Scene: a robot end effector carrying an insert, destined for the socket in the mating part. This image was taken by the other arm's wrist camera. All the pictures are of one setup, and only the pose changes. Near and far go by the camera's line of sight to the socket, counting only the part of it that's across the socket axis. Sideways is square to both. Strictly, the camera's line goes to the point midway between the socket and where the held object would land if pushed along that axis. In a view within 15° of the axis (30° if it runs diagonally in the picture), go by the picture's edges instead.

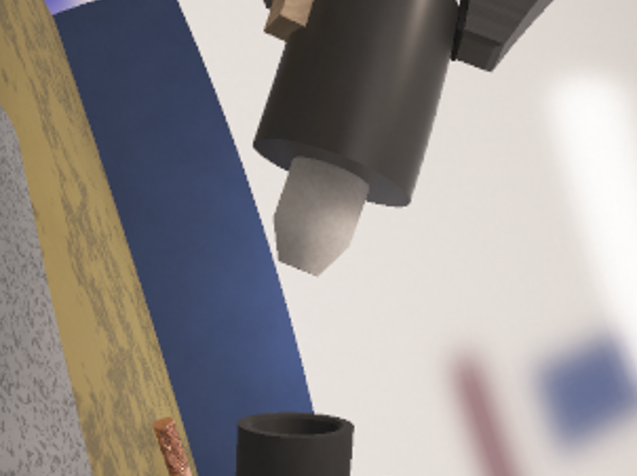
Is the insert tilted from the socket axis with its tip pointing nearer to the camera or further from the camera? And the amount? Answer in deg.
4° further

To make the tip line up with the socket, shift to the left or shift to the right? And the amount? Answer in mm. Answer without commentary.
0.0 mm
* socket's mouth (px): (295, 423)
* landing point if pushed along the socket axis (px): (295, 423)

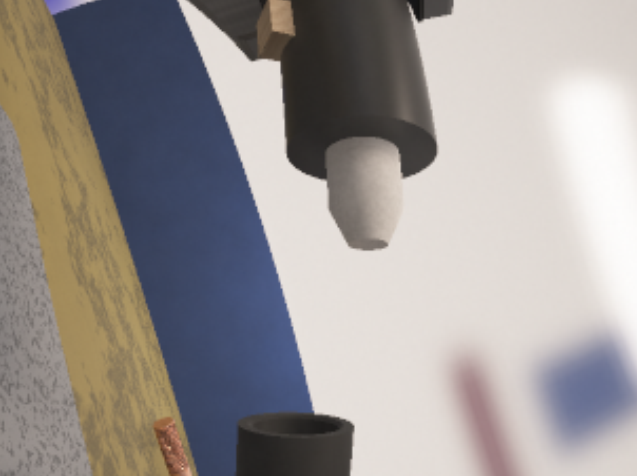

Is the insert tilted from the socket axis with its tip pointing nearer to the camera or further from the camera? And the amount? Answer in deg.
9° nearer

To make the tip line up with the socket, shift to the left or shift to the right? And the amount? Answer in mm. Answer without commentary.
11.6 mm left
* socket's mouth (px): (295, 423)
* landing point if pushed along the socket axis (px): (365, 421)

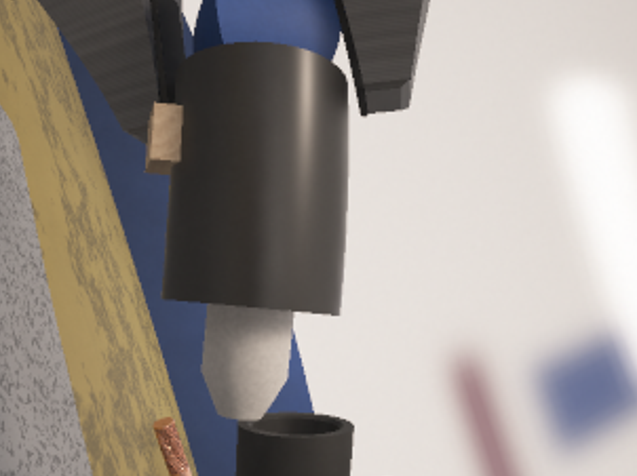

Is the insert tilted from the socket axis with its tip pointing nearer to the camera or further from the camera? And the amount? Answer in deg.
0°

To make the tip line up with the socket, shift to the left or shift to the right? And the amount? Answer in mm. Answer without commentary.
8.9 mm right
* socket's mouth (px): (295, 423)
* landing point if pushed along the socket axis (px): (239, 429)

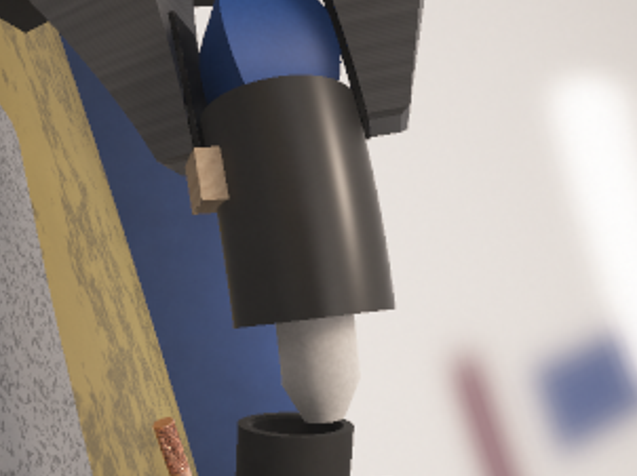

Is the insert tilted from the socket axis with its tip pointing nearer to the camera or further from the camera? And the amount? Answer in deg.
1° nearer

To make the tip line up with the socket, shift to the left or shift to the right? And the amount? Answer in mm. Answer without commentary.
4.7 mm left
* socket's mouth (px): (295, 423)
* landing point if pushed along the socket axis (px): (324, 422)

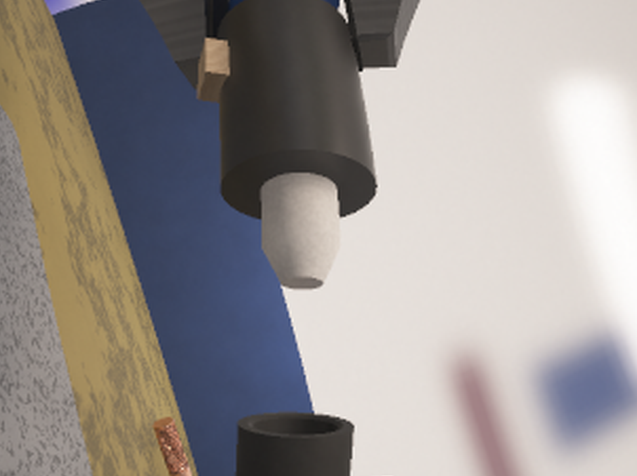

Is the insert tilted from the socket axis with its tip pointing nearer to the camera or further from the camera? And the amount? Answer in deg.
14° nearer

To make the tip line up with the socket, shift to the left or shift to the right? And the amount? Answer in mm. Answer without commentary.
0.7 mm left
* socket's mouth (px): (295, 423)
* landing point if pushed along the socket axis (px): (299, 423)

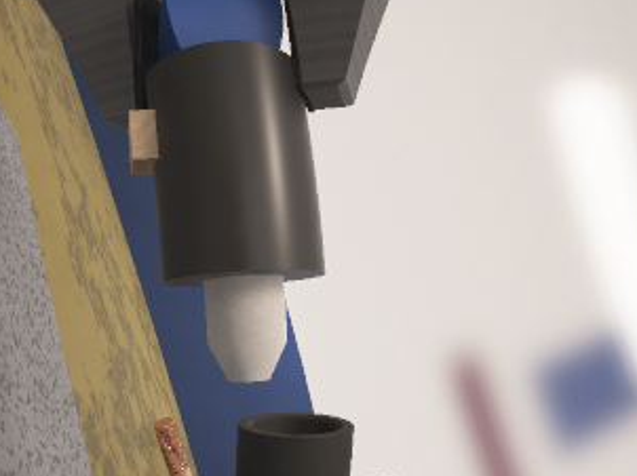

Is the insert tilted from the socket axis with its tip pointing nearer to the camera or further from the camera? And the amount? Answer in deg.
1° nearer

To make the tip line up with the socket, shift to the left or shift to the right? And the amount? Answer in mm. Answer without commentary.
7.8 mm right
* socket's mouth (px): (295, 423)
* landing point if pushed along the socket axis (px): (248, 420)

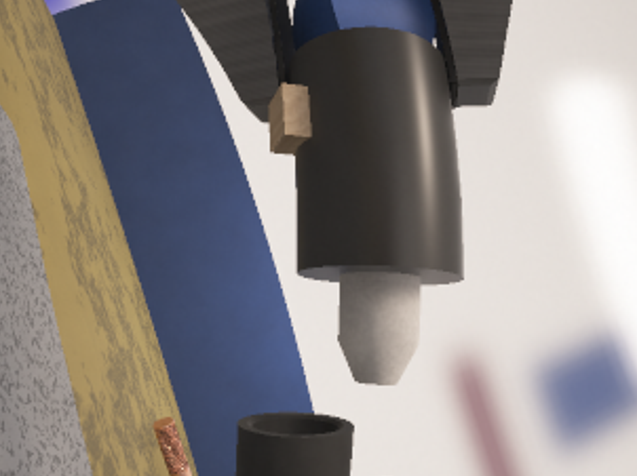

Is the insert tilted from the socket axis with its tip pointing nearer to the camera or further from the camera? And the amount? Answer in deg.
2° nearer

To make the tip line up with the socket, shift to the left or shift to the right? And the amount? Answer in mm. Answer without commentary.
12.6 mm left
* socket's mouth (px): (295, 423)
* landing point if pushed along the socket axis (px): (373, 427)
